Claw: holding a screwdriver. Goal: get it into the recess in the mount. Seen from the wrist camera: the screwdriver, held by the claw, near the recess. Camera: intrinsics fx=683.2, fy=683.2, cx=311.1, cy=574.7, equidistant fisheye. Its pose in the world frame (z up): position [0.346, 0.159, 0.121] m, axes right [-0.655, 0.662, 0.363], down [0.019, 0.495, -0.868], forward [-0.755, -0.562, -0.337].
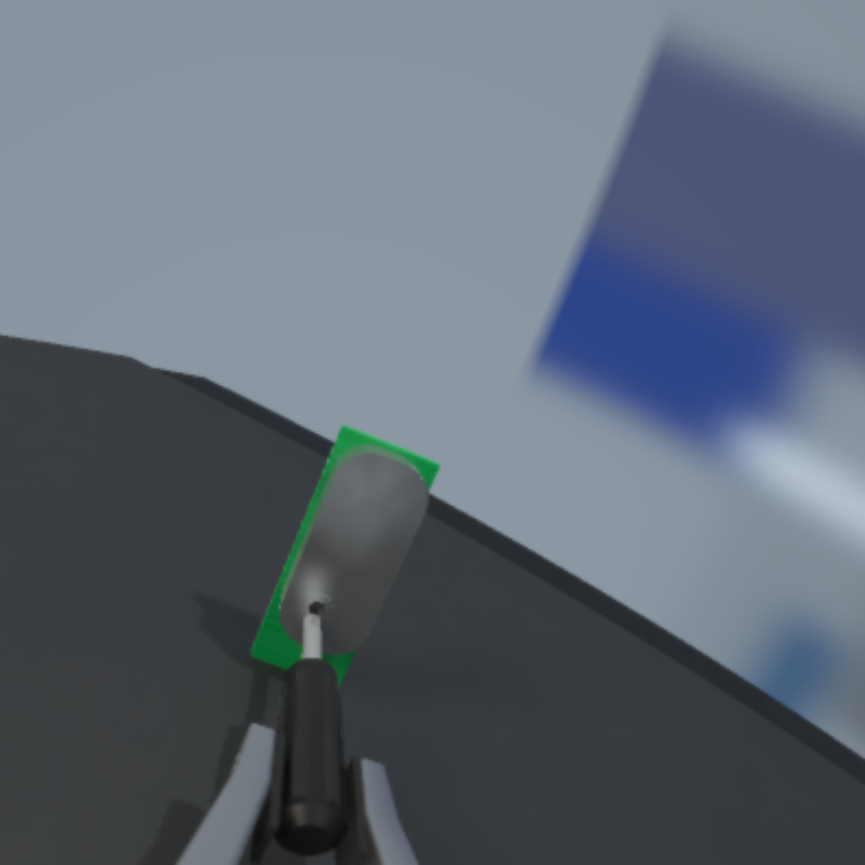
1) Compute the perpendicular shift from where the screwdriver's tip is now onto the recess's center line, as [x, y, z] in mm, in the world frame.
[0.1, -0.1, 4.3]
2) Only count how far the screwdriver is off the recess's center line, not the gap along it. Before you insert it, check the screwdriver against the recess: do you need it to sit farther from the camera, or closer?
Closer
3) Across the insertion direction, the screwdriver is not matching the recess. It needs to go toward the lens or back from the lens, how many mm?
Toward the lens, 4.1 mm.
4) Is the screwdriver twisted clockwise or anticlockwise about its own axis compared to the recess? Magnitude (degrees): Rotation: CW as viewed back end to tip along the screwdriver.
Can't tell exactly from this view: somewhere between 14° clockwise and 19° anticlockwise. I'd look again from closer, or from another side.
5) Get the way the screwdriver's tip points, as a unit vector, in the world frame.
[-0.72, -0.70, 0.00]
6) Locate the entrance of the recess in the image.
(316, 609)
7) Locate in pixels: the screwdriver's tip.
(312, 620)
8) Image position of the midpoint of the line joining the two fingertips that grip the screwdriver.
(310, 764)
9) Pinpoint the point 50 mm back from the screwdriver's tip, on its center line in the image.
(311, 696)
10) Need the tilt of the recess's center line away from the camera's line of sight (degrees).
24°
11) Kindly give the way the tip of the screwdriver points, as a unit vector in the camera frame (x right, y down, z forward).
[0.01, -0.36, 0.93]
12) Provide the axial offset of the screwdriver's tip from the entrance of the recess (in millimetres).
0.1 mm
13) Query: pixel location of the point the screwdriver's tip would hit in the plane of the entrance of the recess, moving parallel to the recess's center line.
(312, 620)
